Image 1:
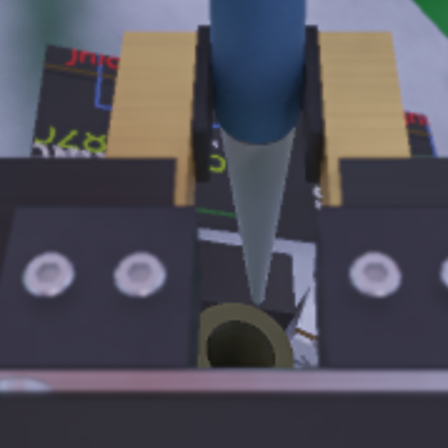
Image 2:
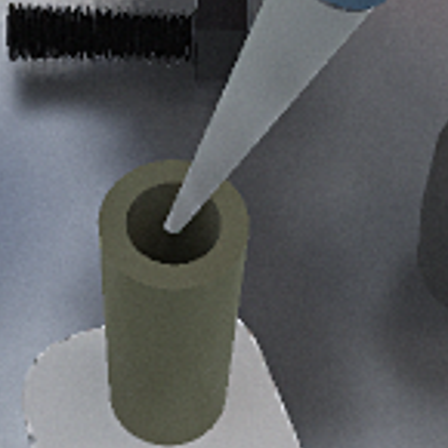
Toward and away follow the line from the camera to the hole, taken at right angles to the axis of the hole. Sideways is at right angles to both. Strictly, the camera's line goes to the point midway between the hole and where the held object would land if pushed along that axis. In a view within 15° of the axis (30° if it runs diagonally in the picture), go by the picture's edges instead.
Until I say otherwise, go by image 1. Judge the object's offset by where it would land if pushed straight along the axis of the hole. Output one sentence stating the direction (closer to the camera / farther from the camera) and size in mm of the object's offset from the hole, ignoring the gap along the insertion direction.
The object is 5 mm farther from the camera.

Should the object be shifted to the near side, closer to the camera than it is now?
Yes

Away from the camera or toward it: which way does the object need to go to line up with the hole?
toward

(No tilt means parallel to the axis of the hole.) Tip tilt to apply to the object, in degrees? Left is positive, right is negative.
+15°

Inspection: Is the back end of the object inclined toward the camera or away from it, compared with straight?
The back end is inclined 11° toward the camera.
